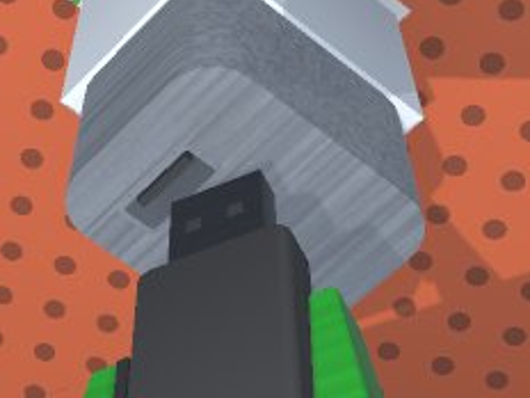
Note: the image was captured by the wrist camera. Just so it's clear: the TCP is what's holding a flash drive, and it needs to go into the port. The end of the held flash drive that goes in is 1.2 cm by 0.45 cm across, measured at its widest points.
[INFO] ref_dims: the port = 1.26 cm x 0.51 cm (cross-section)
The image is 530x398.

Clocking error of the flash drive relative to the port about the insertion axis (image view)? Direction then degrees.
CW 23 deg

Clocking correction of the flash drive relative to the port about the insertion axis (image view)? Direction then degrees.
CCW 23 deg

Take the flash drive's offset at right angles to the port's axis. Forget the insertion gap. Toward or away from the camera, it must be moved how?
Away from the camera

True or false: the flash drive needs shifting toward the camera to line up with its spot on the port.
False

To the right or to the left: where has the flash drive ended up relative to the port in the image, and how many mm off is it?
To the right, 6.6 mm

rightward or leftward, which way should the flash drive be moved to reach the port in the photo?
leftward
